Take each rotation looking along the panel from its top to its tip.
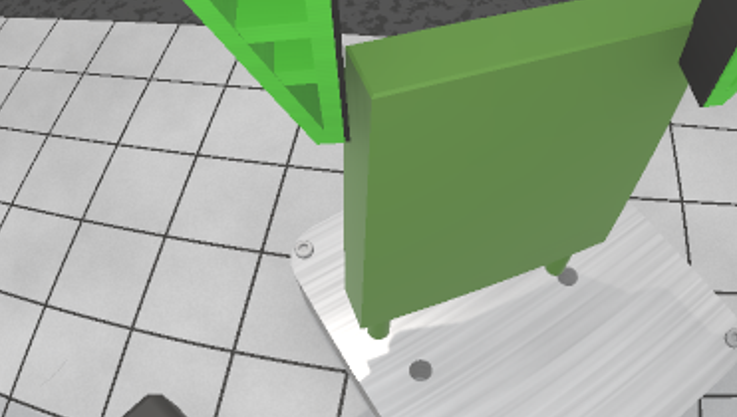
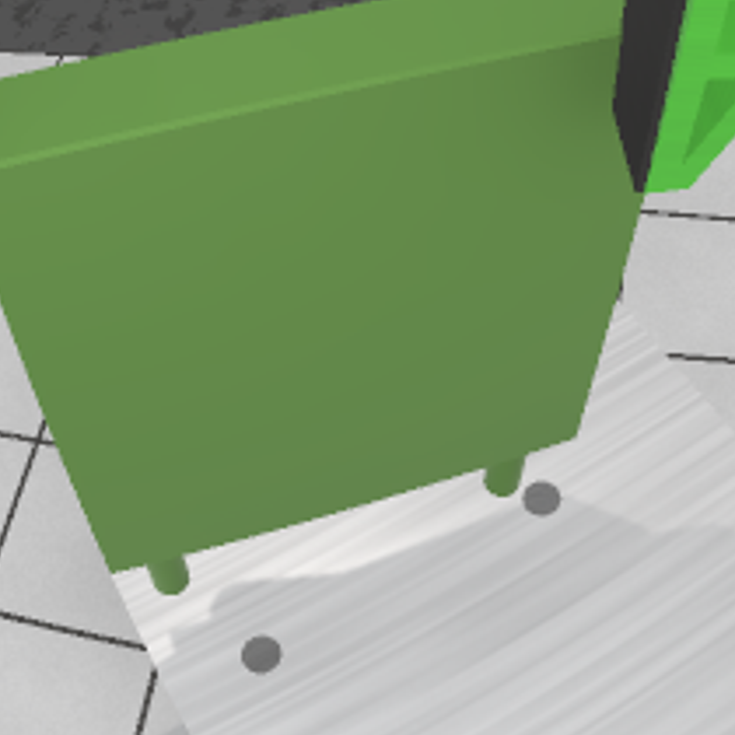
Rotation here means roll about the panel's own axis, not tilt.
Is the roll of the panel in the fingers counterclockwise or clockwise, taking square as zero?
counterclockwise
